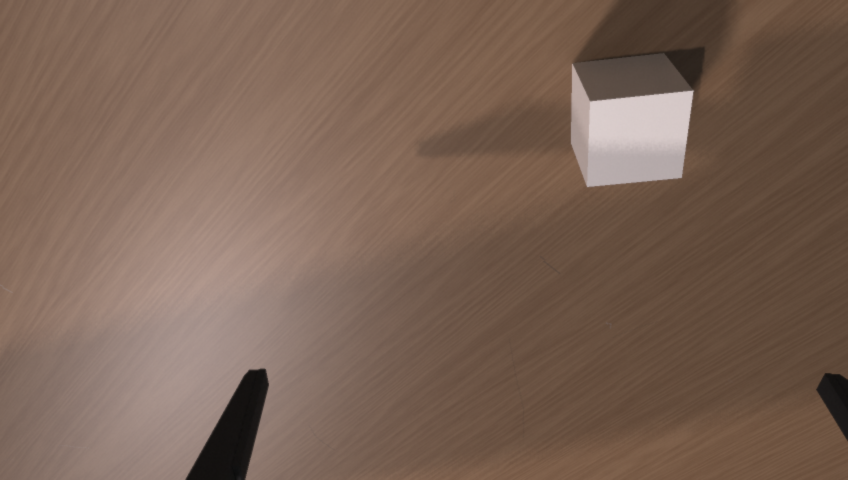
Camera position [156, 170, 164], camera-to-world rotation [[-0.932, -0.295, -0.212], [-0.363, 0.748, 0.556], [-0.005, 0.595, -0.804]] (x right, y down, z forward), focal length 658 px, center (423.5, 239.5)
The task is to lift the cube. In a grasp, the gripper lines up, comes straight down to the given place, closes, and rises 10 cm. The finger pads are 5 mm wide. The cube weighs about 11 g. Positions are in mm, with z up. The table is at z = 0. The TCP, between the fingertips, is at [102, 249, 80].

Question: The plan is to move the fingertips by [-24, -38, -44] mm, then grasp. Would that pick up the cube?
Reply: No
